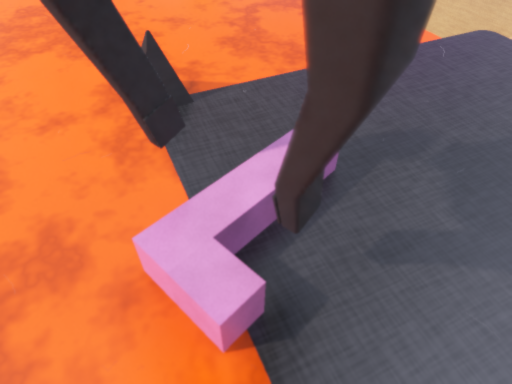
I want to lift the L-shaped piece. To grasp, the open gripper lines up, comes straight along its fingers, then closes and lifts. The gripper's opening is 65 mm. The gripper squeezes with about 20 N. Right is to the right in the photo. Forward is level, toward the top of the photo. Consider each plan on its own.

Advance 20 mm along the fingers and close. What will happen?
It's held firmly, and lifts cleanly.

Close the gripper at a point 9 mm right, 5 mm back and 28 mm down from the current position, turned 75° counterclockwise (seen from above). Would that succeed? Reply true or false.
false

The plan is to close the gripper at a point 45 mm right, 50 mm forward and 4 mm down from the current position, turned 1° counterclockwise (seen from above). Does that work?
No

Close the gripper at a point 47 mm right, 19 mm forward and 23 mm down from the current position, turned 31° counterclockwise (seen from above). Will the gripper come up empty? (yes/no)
yes
